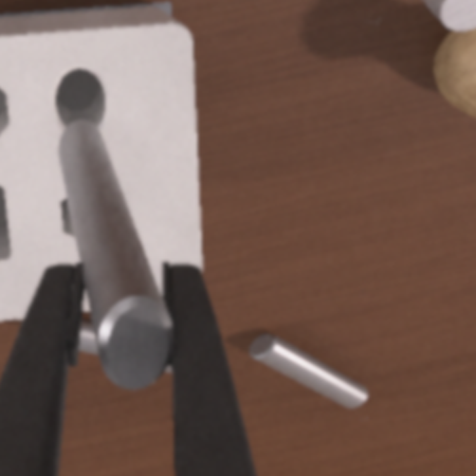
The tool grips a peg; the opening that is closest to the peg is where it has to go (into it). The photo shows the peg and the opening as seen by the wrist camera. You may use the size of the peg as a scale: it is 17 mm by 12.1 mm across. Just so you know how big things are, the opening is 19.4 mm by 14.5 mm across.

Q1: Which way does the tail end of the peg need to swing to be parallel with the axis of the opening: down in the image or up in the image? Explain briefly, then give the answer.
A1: Tip at (81, 149)
50 mm back along its center line: (104, 231)
If it were straight, that would be at (94, 215)
The difference has a component of 17.2 px down in the image
At about 4.67 px/mm, that's 17.2 / 4.67 = 3.7 mm
Its tail end leans asin(3.7 / 50) = 4° that way, so its tip points up in the image
Final answer: up

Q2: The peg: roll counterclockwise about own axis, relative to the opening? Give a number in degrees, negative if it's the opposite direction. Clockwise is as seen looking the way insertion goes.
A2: -3

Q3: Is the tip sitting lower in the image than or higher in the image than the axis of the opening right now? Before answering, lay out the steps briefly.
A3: Tip at (81, 149), opening at (80, 102)
Gap along the axis ≈ 24.0 mm
Pushed straight in, it lands at (77, 127)
Its miss has a component of 24.8 px down in the image
Scale that way ≈ 3.45 px/mm
Offset = 24.8 / 3.45 = 7.2 mm
Final answer: lower

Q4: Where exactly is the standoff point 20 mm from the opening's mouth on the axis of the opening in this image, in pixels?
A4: (84, 118)

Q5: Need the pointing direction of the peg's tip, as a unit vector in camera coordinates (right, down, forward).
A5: [-0.16, -0.33, 0.93]

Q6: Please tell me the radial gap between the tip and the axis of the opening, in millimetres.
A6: 7.3 mm
